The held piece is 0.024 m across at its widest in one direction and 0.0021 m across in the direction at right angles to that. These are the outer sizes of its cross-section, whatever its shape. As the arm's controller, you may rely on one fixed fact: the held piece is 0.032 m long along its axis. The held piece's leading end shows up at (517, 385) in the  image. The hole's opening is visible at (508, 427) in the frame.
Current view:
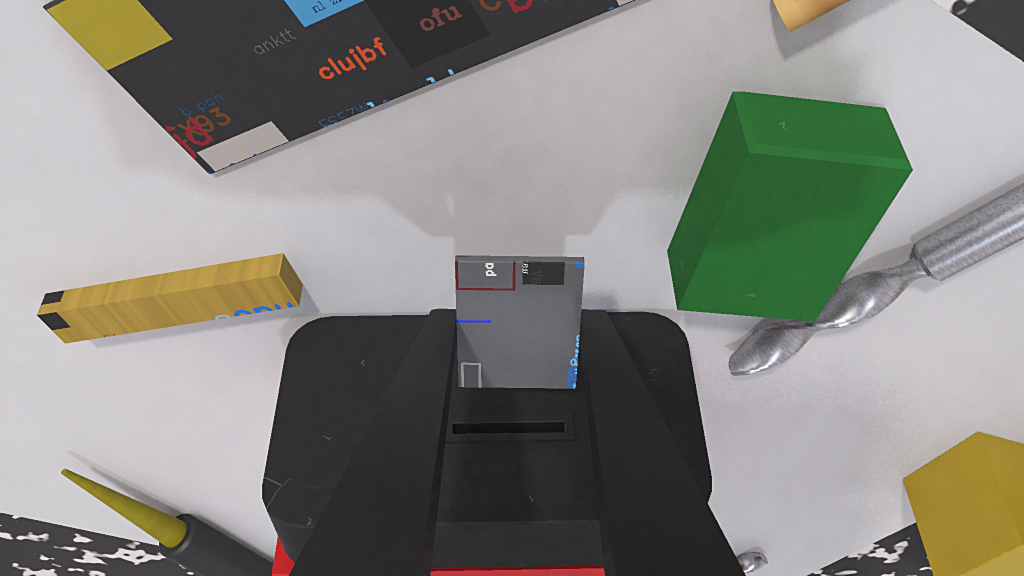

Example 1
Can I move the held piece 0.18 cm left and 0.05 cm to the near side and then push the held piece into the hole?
No. Tilt the held piece's tail end 13 degrees to the near side, pivoting on its leading end. Then make that move, and guide it straight in.
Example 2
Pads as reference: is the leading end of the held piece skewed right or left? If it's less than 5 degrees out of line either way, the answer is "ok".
ok
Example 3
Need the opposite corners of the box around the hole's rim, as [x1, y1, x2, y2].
[452, 421, 565, 433]
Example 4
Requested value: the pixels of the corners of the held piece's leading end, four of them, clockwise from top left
(459, 380), (575, 382), (575, 389), (458, 387)
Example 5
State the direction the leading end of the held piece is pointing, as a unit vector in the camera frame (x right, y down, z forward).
[-0.01, 0.80, 0.60]
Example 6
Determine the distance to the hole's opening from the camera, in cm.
20.5 cm
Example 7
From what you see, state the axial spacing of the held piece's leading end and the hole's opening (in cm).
1.57
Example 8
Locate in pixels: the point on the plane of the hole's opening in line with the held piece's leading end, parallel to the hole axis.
(517, 425)
